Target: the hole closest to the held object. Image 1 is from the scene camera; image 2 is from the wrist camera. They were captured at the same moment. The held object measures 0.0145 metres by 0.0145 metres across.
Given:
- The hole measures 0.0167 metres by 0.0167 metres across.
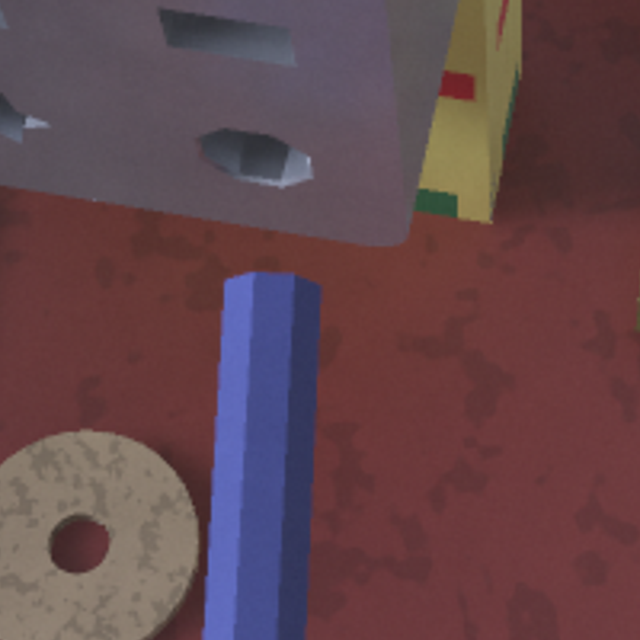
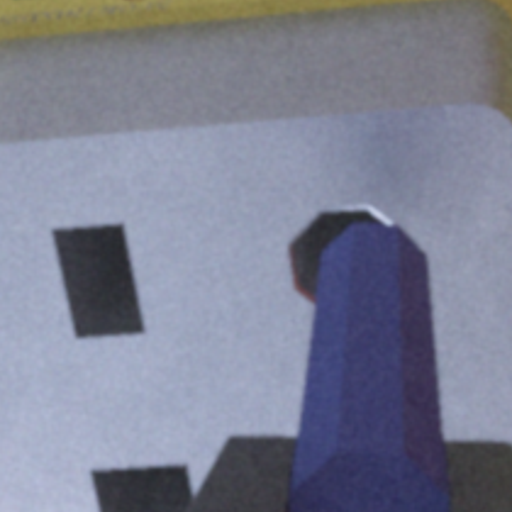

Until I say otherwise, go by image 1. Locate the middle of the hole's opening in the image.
[253, 158]
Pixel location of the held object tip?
[272, 288]
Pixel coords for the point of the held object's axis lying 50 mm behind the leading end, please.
[255, 618]
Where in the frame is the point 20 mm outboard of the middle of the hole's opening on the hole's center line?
[224, 276]
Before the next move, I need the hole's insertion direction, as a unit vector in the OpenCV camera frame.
[0.19, -0.89, 0.42]
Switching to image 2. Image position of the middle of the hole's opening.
[350, 263]
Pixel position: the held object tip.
[374, 274]
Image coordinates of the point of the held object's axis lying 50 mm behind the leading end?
[371, 402]
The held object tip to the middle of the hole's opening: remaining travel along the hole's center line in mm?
18.5 mm
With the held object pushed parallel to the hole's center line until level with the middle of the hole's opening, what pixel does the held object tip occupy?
[381, 219]
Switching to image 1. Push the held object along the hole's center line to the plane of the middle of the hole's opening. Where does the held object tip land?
[298, 180]
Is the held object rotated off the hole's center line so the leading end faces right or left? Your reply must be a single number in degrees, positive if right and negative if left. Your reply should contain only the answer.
-10
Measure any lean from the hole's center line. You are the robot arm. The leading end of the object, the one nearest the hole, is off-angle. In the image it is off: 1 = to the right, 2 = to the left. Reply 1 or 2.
2
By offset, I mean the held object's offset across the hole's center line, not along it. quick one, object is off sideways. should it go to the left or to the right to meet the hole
to the left
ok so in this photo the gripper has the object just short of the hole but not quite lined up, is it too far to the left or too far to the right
too far to the right
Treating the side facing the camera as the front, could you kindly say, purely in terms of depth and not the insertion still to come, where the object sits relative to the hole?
Behind it
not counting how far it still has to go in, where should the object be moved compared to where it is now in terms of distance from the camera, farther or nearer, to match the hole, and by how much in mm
nearer, 4.1 mm
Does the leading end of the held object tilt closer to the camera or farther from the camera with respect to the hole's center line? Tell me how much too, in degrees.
closer, 2°
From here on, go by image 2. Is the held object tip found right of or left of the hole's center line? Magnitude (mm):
right, 3.6 mm
